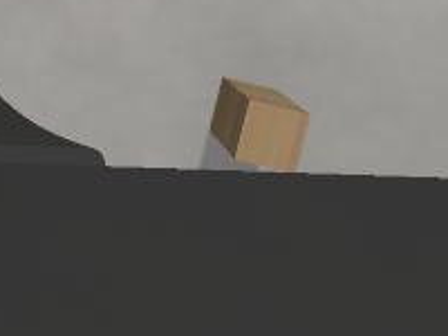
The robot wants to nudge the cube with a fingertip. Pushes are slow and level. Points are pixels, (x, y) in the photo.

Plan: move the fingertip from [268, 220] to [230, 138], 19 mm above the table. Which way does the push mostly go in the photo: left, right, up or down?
up

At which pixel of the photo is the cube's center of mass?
[257, 122]

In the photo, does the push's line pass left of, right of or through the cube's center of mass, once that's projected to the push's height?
Left of it

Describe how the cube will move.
It slides, and turns clockwise by about 35° (seen from above).
